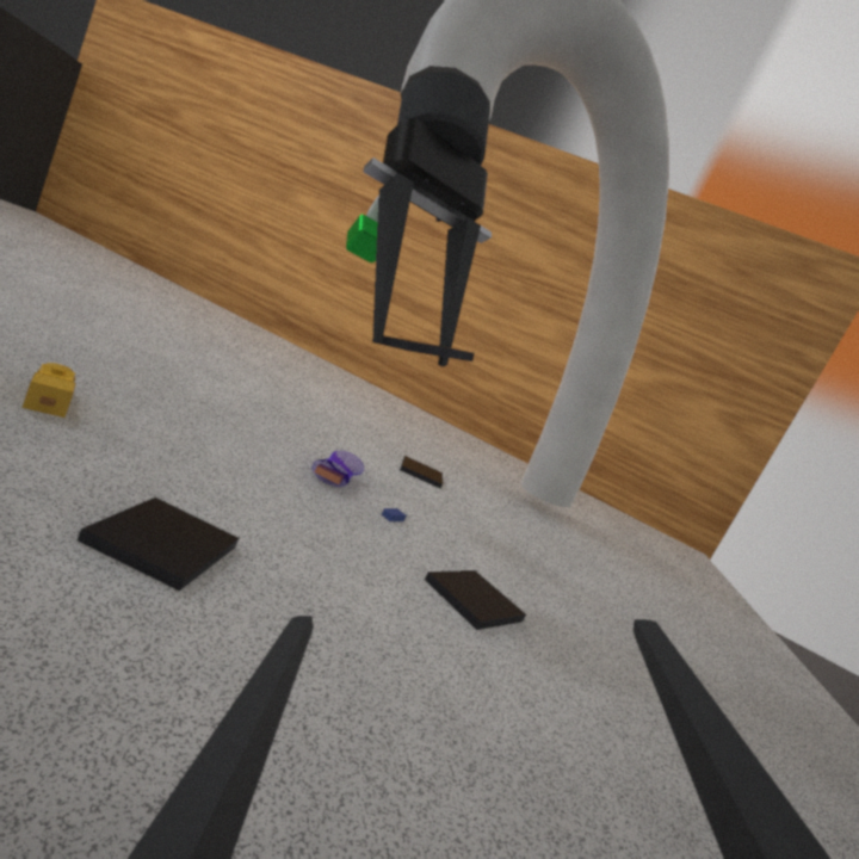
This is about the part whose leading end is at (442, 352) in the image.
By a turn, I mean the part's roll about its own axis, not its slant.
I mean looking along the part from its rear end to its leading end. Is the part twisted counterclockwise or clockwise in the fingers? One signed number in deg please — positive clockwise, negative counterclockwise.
10.2
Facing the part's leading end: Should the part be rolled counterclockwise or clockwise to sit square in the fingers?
clockwise
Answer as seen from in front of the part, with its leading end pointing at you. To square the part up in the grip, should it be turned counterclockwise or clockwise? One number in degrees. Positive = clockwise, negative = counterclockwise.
10.2
